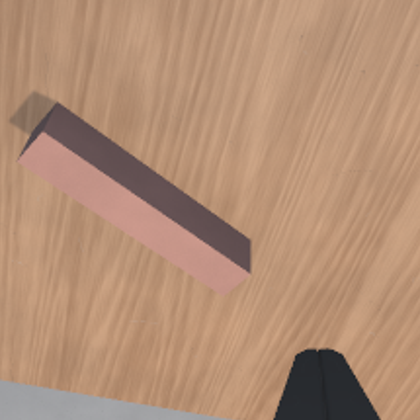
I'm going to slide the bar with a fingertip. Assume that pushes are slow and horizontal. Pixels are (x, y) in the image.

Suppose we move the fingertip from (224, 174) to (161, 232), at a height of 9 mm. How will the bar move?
It slides, and turns clockwise by about 25° (seen from above).
